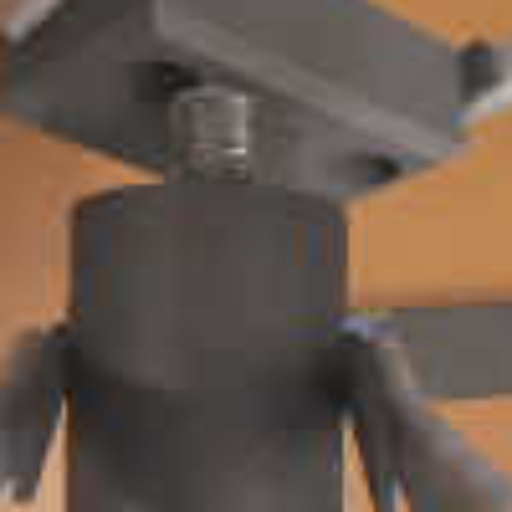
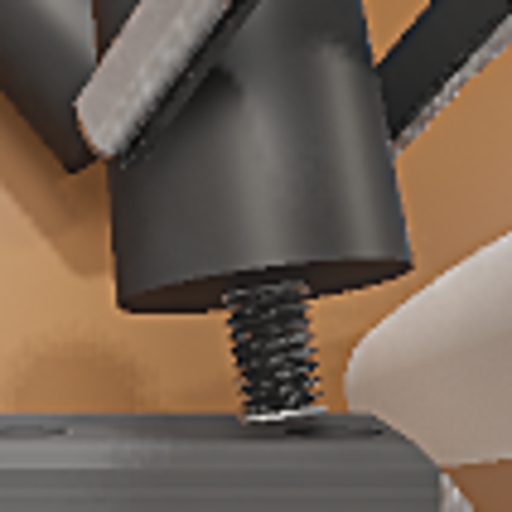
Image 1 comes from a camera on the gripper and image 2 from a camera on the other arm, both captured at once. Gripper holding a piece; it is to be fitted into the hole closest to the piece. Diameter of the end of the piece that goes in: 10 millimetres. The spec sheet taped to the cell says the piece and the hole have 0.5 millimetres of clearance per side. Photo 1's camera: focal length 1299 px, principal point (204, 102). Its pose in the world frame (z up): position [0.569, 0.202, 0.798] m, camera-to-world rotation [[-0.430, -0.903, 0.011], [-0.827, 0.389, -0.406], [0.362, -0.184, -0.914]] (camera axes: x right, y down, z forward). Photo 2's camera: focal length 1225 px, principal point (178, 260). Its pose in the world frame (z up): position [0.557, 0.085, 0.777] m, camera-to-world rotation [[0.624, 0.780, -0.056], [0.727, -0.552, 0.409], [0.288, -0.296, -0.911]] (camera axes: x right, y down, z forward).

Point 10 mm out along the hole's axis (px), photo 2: (333, 340)
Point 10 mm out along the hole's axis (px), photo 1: (153, 156)
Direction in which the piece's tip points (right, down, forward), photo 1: [0.02, -0.95, 0.32]
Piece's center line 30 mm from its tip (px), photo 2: (245, 151)
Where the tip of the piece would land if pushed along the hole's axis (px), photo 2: (283, 435)
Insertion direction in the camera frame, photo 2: [0.00, 1.00, -0.02]
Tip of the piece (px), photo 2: (283, 420)
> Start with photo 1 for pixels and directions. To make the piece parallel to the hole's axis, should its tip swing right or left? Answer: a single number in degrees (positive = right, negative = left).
0
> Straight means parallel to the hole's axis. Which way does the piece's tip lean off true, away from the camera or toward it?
Toward
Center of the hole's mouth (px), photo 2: (333, 431)
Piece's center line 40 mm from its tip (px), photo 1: (204, 442)
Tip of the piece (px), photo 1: (211, 101)
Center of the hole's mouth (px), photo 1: (157, 83)
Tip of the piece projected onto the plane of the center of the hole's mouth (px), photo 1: (212, 89)
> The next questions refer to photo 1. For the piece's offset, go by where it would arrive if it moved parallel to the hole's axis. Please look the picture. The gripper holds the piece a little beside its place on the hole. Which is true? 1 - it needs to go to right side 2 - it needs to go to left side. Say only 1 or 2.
2
